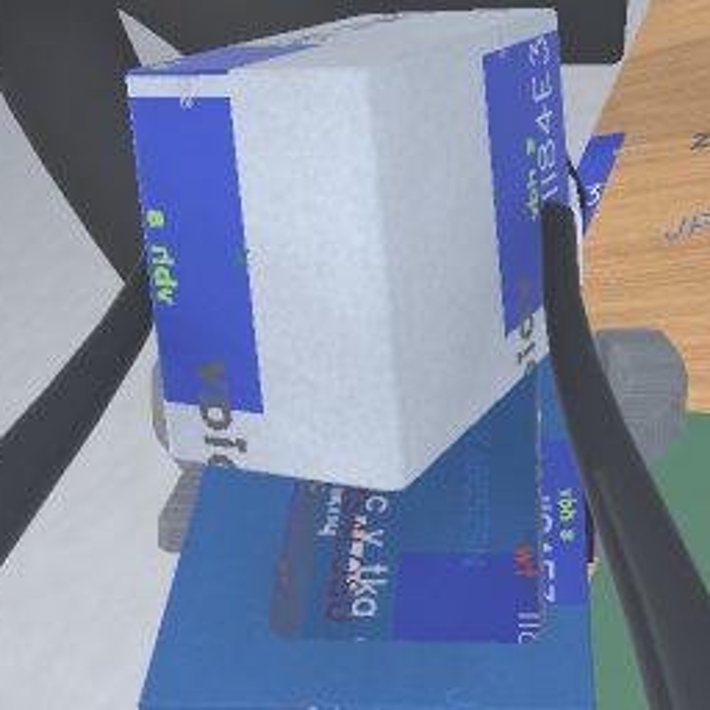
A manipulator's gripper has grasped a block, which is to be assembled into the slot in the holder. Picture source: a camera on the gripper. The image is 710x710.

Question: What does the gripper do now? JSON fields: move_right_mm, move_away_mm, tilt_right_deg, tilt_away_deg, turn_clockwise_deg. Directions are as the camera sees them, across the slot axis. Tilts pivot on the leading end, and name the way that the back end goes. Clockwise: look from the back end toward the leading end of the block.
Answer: {"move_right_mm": 2.8, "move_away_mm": 5.7, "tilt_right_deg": 3, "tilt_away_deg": -23, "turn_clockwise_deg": -23}

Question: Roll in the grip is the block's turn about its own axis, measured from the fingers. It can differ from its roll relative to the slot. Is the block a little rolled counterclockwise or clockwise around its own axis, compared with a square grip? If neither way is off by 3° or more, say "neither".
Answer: Clockwise

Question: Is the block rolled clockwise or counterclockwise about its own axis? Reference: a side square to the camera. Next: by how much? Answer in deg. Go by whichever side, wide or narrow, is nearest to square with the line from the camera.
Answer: 31° clockwise

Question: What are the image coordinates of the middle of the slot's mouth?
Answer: (419, 461)

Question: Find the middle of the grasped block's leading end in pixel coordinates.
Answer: (395, 383)

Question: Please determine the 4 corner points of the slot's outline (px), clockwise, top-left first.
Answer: (325, 324), (538, 326), (545, 643), (263, 638)

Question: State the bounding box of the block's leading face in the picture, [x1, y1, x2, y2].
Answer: [168, 308, 579, 493]

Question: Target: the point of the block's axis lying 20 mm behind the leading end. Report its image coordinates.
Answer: (381, 237)

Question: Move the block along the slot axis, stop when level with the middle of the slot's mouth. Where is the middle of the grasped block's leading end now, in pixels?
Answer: (401, 494)
